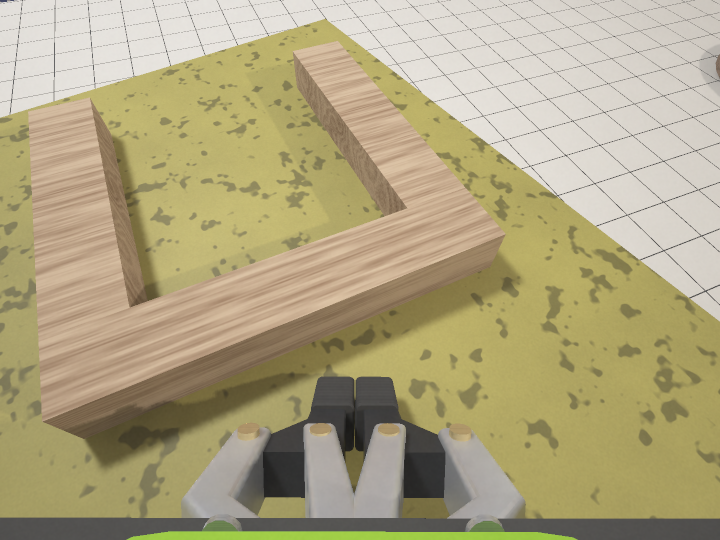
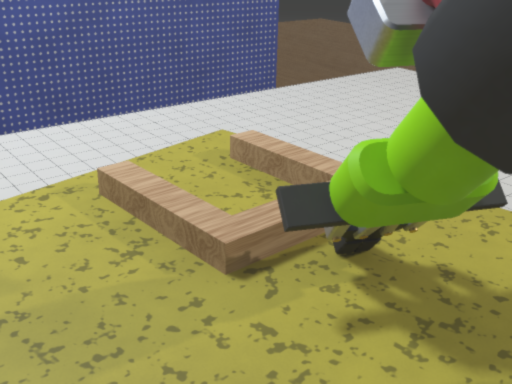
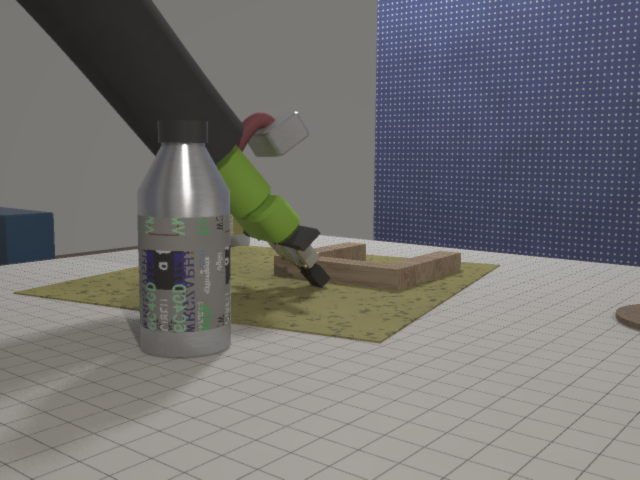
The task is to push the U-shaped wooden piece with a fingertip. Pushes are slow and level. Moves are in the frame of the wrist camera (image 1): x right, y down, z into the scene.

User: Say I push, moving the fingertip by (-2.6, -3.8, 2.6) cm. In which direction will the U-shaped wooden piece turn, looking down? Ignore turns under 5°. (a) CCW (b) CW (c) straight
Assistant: c

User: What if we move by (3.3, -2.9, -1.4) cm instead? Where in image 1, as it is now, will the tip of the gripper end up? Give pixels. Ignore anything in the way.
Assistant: (482, 303)
